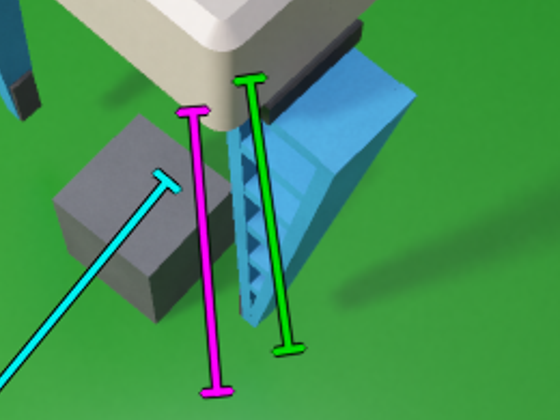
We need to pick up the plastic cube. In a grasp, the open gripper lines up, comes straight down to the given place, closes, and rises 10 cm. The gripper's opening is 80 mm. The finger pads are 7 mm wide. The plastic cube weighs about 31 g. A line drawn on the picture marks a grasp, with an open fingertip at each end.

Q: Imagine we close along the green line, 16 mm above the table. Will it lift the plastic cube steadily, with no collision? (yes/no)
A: no
